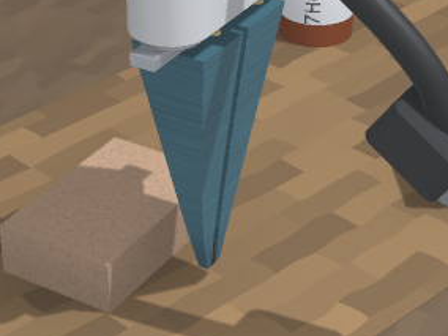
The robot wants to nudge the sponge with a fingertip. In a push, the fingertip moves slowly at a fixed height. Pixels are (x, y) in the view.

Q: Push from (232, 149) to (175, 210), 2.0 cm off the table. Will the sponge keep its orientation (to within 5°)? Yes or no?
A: No
